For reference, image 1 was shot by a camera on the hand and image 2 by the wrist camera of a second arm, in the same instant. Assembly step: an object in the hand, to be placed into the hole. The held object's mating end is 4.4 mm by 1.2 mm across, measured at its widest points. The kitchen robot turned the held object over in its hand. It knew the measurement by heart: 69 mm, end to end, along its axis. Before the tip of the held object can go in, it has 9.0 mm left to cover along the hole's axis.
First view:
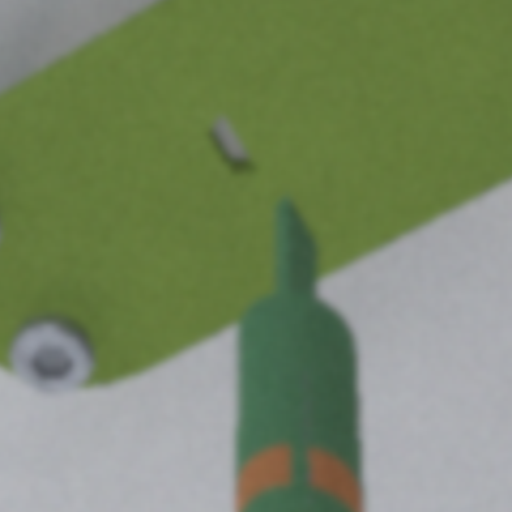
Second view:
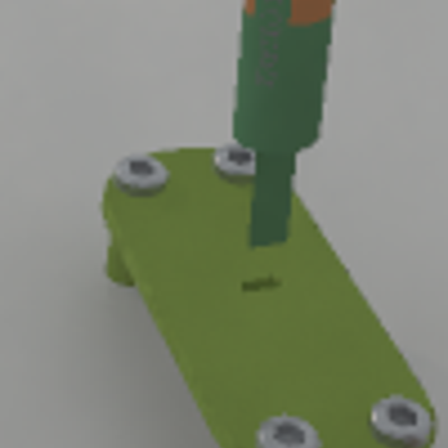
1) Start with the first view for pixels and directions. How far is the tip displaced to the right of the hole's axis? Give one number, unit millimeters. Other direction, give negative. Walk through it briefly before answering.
Tip at x=293, y=220, hole at x=230, y=148
Gap along the axis ≈ 9.0 mm
Pushed straight in, it lands at x=289, y=153
Its miss has a component of 58.2 px right
Scale that way ≈ 14.26 px/mm
Offset = 58.2 / 14.26 = 4.1 mm
=> 4.1
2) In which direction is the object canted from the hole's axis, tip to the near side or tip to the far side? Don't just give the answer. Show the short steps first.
If it were straight, the object would be seen about 30° from end-on
It's seen about 35° from end-on
Its rear end leans 35 - 30 = 5° to the far side, so its tip points to the near side
=> near side
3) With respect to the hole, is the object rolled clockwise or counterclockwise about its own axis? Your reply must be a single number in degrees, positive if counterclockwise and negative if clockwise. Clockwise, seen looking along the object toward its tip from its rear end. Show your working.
Across its tip, its midline runs from x=285, y=224 to x=302, y=217
Matched to the hole, that would run from x=285, y=224 to x=301, y=216
So it's rolled about 2° clockwise
=> -2
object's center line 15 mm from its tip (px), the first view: x=297, y=361
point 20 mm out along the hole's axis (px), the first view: x=236, y=306
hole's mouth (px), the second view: x=260, y=284
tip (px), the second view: x=265, y=242
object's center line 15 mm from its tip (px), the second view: x=277, y=121
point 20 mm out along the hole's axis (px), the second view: x=290, y=135
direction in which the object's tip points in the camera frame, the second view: [-0.03, 0.85, 0.52]
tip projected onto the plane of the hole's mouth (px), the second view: x=252, y=307
